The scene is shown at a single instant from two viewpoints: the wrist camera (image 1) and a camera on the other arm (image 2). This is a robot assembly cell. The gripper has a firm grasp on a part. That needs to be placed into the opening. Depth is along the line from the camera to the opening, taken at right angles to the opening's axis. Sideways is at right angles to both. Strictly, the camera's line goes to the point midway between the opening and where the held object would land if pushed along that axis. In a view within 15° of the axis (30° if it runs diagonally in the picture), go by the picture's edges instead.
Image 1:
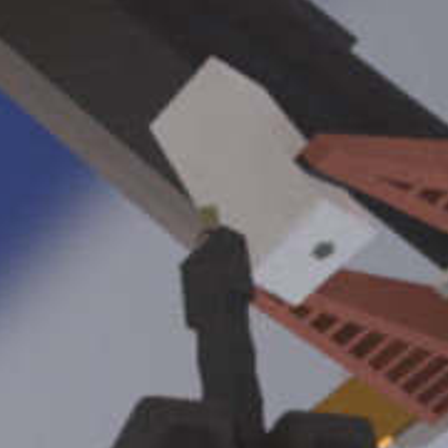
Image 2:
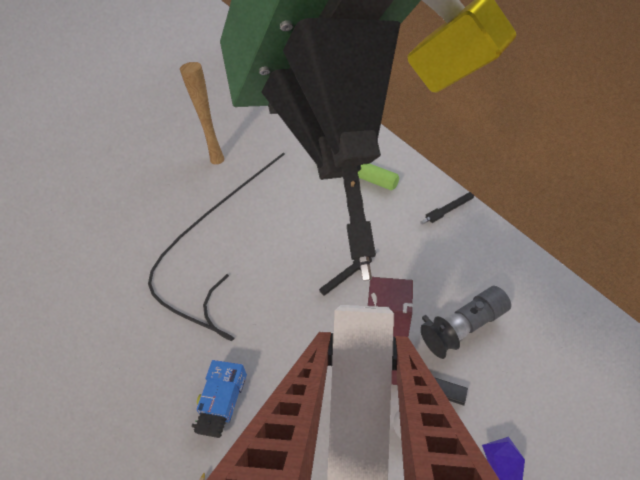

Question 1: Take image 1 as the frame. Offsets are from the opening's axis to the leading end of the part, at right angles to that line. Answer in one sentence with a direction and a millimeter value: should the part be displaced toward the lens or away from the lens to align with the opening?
It should be displaced 28.7 mm away from the lens.
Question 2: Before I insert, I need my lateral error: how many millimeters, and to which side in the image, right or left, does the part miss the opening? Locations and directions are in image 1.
11.6 mm, left
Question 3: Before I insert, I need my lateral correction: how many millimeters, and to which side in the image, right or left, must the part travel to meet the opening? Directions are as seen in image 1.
11.6 mm, right
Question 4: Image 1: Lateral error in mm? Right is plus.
-11.6 mm
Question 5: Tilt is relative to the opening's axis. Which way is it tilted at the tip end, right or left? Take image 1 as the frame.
right
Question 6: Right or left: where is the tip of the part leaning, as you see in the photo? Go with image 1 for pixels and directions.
right
